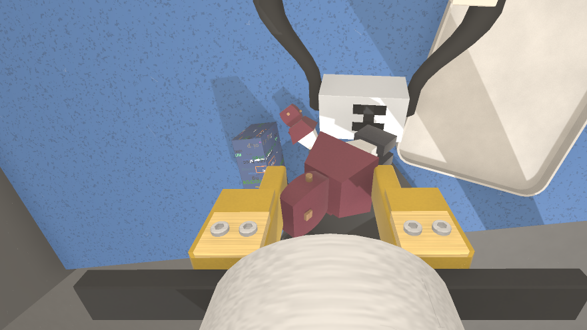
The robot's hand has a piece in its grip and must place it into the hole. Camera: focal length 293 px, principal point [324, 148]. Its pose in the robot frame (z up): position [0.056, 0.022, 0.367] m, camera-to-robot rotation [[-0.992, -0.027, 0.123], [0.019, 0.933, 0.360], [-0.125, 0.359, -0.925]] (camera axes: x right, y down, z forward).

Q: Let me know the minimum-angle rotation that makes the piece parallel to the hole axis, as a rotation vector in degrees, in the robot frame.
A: [-8, -31, 11]
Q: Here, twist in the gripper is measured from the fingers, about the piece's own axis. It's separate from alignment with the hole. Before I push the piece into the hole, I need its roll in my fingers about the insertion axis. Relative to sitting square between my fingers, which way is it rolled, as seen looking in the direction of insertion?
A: Clockwise
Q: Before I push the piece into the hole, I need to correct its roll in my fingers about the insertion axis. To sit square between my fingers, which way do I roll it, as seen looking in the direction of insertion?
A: Counterclockwise
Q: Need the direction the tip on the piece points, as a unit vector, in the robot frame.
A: [-0.54, -0.15, -0.83]
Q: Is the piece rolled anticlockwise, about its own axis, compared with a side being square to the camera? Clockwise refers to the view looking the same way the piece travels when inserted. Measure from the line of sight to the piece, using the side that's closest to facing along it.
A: yes
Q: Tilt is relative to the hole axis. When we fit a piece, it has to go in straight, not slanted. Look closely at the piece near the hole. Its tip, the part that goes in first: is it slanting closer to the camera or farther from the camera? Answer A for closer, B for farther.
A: B
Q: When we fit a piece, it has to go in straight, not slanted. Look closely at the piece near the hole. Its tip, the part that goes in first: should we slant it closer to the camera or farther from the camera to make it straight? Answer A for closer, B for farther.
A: A
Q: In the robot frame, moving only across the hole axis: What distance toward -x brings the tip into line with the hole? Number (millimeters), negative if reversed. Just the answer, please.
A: -6
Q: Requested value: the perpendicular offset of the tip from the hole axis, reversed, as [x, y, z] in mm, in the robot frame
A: [6.4, -7.0, 2.5]
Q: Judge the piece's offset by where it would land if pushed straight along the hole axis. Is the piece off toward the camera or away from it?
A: away
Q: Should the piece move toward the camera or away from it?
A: toward
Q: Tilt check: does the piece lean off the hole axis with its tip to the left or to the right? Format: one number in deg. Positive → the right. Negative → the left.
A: 32
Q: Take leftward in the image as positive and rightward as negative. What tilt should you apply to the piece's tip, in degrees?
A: 32°
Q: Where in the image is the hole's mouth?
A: [368, 118]
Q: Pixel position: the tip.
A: [380, 143]
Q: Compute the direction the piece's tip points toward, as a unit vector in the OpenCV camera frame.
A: [0.63, -0.42, 0.65]
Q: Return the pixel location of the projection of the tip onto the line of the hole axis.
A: [368, 132]
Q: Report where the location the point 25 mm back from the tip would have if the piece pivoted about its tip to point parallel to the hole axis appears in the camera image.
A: [382, 178]
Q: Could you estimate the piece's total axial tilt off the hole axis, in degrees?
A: 34
